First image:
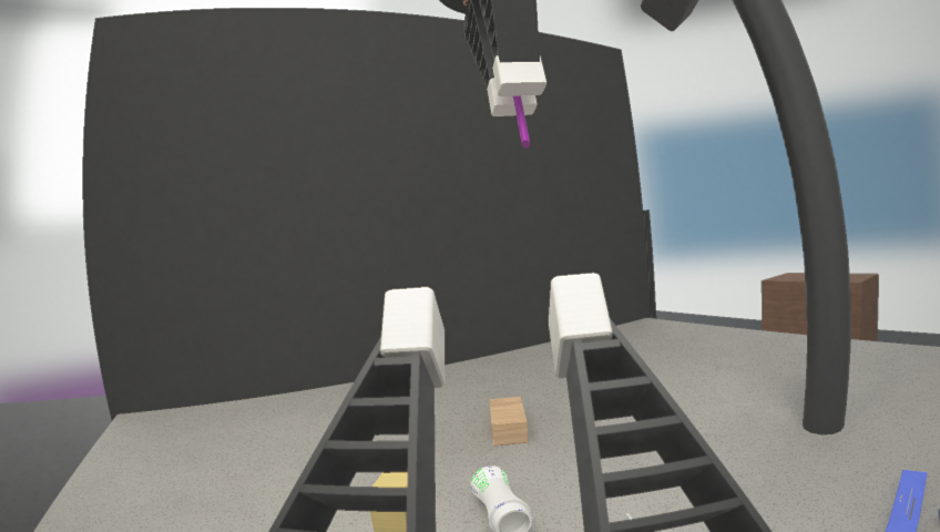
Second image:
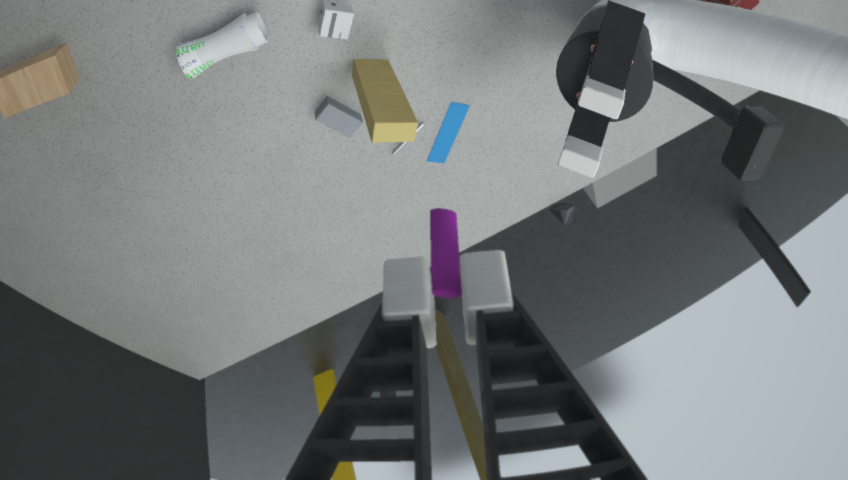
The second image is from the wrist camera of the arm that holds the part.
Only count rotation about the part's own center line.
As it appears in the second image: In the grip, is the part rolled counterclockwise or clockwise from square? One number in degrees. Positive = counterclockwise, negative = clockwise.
-18.4
